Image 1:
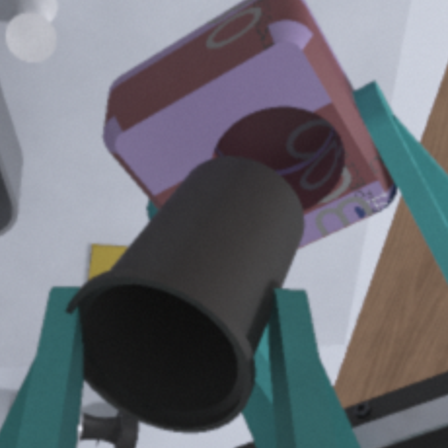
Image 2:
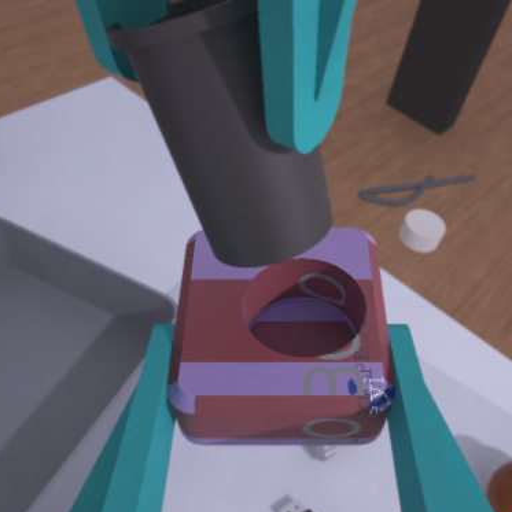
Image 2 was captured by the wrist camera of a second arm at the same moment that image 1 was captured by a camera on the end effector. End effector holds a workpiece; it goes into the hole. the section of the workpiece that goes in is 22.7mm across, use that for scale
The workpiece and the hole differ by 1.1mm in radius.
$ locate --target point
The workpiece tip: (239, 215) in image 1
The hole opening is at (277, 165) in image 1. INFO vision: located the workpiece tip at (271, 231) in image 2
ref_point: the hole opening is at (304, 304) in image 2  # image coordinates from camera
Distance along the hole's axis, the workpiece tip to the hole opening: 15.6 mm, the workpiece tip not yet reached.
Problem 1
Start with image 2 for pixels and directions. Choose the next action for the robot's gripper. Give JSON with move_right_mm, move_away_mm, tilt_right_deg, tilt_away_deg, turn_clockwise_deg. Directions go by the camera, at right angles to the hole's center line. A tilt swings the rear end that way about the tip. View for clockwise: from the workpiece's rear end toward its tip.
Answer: {"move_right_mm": 6.4, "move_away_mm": -4.7, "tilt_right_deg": 15, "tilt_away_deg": -16, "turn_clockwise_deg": 0}
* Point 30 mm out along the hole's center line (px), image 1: (293, 276)
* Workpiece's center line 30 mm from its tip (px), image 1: (175, 324)
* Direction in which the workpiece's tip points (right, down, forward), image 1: [0.36, -0.59, 0.72]
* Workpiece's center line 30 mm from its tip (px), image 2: (218, 57)
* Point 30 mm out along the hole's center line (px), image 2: (310, 187)
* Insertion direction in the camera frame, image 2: [0.00, 0.57, 0.82]
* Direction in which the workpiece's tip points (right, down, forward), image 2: [0.25, 0.75, 0.61]
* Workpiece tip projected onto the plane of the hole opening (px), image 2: (272, 286)
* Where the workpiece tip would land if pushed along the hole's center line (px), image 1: (235, 162)
